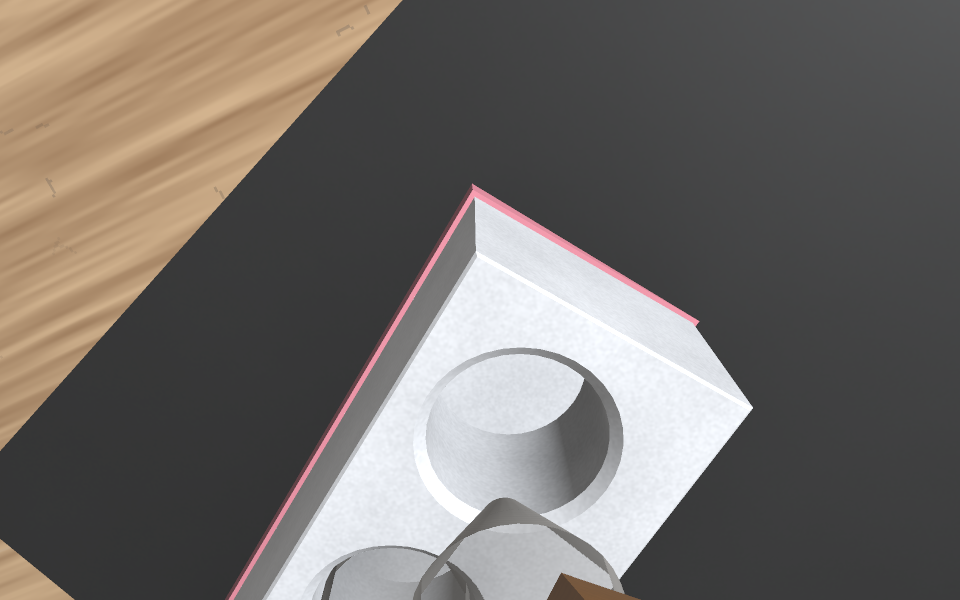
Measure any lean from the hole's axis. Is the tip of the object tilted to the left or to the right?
The tip is tilted to the left.
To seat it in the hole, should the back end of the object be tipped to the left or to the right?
left
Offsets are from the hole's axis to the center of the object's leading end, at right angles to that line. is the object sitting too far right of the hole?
no
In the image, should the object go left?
No
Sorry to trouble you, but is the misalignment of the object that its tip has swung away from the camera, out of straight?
Yes
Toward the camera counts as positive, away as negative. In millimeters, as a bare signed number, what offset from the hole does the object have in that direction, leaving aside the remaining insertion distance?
-6.4
